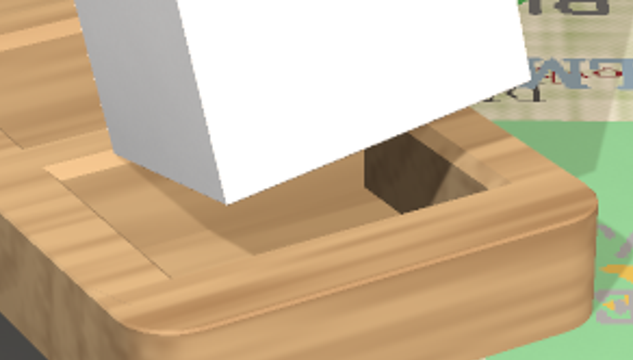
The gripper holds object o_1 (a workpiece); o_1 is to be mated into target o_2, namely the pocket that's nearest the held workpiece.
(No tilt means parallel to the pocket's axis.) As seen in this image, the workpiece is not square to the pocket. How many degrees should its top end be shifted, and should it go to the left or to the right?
11 degrees, to the right
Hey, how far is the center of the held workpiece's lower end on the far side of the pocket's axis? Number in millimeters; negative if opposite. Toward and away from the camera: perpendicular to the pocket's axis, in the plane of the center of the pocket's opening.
+6
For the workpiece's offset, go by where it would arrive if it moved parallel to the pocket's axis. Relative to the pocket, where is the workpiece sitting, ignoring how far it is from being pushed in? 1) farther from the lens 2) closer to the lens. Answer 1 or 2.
1
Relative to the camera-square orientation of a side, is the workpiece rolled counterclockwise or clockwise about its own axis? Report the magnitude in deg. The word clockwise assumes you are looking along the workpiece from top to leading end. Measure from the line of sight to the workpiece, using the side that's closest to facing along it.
26 degrees counterclockwise
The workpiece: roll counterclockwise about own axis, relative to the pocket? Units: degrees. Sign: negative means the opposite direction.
+1
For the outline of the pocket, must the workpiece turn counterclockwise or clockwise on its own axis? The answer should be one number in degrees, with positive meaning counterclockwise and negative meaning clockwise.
-1
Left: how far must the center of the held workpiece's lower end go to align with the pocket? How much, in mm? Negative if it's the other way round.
+7
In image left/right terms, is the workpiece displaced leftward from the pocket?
No
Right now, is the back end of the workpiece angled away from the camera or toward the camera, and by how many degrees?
Away from the camera, 6 degrees
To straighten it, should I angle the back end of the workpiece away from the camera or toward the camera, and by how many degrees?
Toward the camera, 6 degrees
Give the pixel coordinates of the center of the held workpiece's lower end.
[320, 118]
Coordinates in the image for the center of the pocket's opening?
[276, 175]
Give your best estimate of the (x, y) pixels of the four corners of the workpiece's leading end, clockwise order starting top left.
[114, 154], [403, 40], [531, 81], [227, 206]
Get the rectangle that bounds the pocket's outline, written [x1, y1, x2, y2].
[59, 91, 494, 270]
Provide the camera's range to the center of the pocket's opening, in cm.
42.6 cm
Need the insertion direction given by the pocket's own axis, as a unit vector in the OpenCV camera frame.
[0.01, 0.83, 0.55]
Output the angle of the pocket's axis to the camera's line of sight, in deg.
64
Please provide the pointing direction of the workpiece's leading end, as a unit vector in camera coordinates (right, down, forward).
[0.20, 0.87, 0.46]
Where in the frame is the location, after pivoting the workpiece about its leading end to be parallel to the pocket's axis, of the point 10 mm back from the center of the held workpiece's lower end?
[319, 58]
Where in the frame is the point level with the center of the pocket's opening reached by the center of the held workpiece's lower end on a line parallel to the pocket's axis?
[320, 158]
